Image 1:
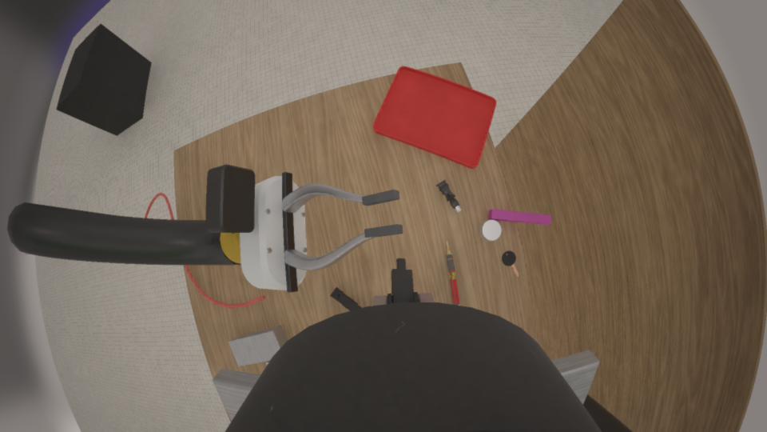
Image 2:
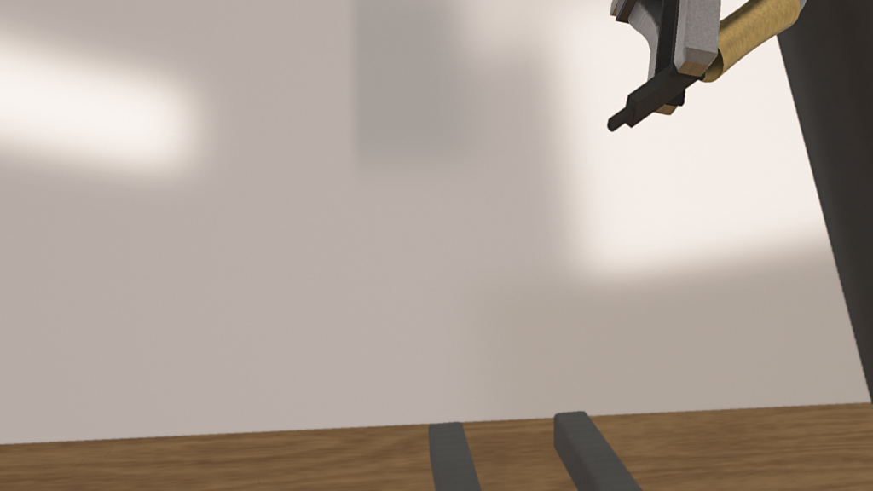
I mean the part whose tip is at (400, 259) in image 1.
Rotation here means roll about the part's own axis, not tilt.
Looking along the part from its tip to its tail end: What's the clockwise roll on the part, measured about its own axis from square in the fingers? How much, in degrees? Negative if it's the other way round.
-14
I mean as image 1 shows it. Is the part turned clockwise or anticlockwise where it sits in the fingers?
Clockwise
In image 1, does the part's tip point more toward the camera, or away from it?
Away
